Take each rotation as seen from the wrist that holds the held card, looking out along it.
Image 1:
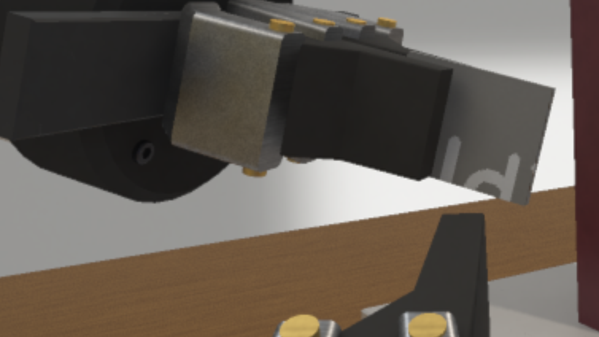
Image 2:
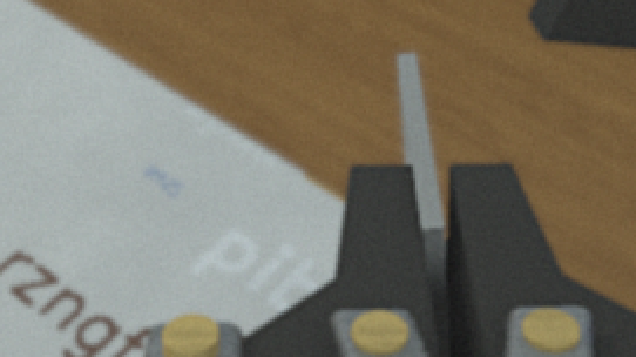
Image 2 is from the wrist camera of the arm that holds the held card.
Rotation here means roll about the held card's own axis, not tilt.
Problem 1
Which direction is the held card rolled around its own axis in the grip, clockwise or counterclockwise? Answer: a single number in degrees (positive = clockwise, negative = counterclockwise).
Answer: -4

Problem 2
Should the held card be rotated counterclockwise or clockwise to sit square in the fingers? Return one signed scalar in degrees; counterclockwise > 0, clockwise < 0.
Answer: -4
